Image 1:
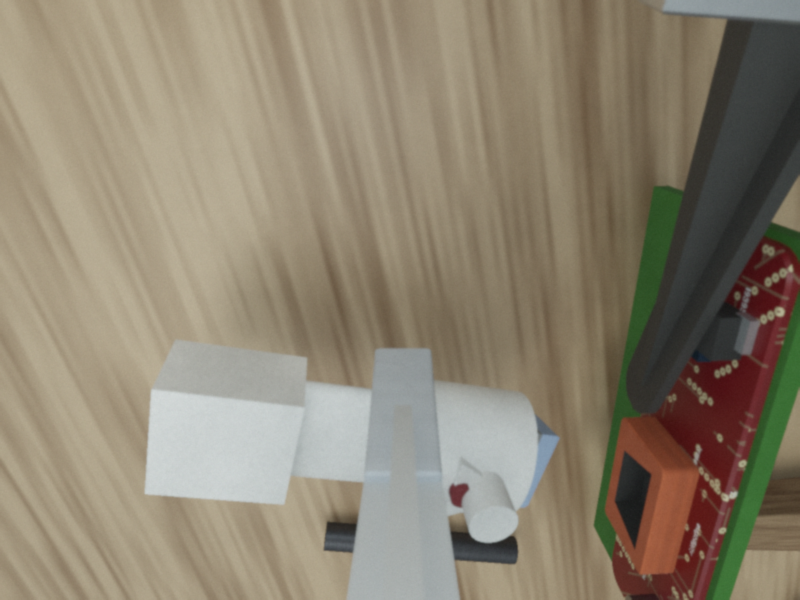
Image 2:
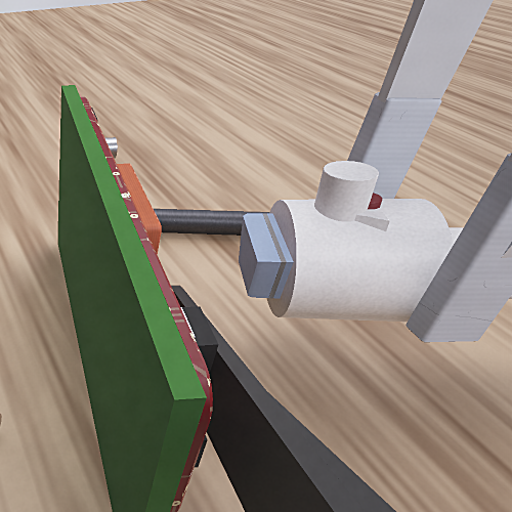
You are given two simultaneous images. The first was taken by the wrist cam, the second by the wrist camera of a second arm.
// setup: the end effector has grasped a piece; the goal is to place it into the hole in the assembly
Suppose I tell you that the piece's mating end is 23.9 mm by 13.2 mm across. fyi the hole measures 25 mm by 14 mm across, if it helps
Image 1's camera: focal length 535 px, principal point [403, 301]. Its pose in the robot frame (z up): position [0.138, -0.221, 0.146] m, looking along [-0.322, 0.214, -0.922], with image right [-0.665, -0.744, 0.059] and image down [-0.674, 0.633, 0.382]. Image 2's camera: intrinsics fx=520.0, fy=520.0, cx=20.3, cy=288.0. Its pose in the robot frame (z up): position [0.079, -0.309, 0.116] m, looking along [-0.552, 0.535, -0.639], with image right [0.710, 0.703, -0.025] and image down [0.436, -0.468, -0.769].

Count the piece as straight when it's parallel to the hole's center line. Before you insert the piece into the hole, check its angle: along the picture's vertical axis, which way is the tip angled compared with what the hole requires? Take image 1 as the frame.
Down
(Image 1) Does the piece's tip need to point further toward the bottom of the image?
No
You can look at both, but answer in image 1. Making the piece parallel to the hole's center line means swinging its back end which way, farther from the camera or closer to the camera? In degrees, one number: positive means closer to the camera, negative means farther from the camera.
-13
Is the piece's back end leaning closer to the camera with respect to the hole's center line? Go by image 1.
yes
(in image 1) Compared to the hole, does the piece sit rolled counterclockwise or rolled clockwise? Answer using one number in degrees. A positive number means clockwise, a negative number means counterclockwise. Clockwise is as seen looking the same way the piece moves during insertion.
4
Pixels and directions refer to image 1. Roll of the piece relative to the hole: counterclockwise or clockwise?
clockwise
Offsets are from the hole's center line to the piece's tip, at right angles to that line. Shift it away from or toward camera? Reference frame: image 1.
Away
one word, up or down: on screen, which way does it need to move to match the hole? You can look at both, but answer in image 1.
down
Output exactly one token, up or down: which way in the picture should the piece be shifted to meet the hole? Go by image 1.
down
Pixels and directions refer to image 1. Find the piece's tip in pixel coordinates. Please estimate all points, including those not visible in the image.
[534, 455]
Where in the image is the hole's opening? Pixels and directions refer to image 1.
[630, 494]
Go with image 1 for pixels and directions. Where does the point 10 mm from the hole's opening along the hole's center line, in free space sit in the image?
[593, 495]
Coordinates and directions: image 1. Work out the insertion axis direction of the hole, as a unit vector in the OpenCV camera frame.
[1.00, -0.02, 0.05]
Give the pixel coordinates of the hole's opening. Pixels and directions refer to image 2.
[139, 228]
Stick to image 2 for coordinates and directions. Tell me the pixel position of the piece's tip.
[246, 257]
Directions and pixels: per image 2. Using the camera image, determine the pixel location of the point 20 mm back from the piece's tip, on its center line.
[330, 258]
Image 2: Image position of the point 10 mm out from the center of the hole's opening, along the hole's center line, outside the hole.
[175, 226]
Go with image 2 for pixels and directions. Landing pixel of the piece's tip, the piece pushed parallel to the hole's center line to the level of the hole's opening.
[147, 263]
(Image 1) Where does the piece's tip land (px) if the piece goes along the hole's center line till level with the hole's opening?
[631, 451]
